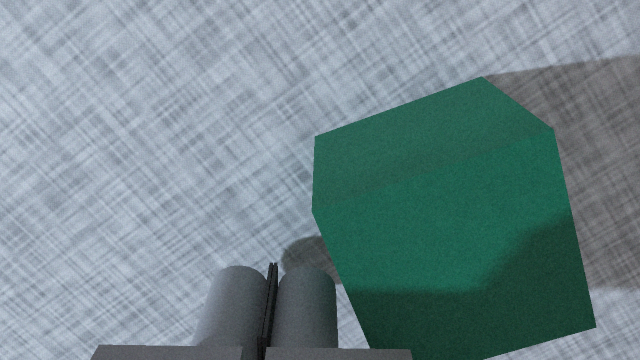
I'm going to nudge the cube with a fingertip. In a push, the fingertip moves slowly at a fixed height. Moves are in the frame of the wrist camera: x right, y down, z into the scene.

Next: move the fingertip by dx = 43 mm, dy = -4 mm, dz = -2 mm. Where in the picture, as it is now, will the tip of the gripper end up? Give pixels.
[458, 271]

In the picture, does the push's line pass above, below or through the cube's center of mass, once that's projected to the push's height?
Below it

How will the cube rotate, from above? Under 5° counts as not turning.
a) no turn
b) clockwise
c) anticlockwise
c

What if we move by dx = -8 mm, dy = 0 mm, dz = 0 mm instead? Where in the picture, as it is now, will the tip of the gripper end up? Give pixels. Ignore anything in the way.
[239, 284]
